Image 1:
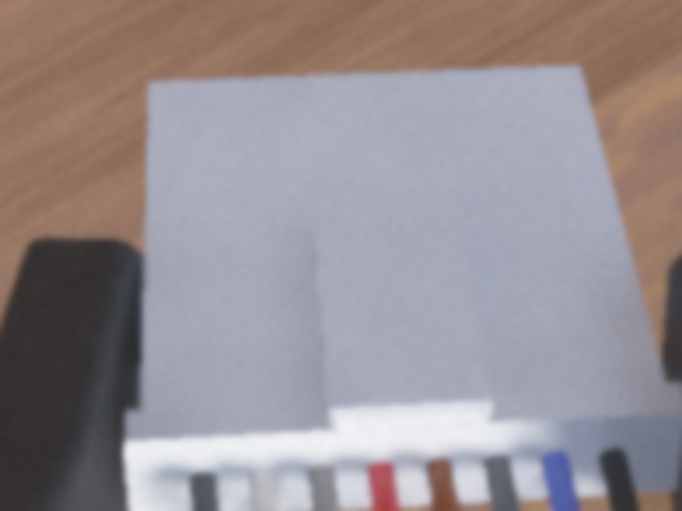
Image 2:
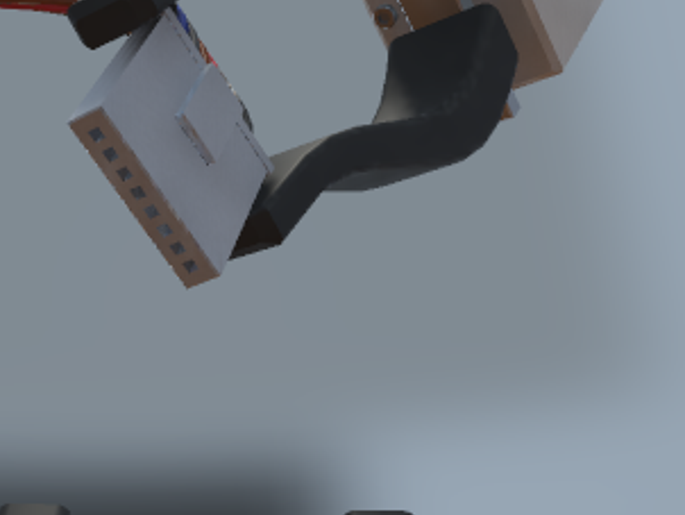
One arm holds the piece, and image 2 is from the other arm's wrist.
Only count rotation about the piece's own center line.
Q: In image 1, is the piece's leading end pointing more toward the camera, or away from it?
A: away

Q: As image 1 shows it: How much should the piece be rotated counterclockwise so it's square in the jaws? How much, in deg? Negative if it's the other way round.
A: +2

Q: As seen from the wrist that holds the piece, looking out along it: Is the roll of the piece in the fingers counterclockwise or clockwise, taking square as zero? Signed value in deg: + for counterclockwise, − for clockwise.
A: -2
